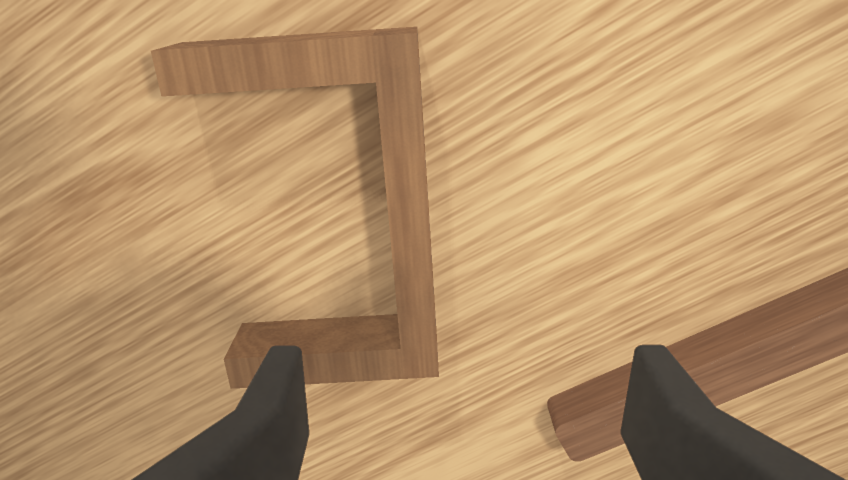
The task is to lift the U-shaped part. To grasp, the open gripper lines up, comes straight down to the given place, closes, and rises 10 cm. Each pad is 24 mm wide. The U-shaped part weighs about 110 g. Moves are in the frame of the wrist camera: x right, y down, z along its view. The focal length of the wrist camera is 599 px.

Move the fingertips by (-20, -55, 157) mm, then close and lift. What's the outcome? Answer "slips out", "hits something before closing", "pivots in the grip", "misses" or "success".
success

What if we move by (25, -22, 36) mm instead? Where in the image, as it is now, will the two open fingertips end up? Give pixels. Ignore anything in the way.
(425, 276) and (674, 276)

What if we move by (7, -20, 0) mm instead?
(338, 297) and (659, 297)

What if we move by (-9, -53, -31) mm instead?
(208, 106) and (636, 106)

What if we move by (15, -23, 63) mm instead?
(392, 269) and (604, 269)

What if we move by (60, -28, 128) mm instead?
(507, 250) and (665, 249)

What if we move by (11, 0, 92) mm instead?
(387, 328) and (571, 327)

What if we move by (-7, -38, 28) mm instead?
(299, 217) and (562, 216)

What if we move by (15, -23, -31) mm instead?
(360, 294) and (784, 293)
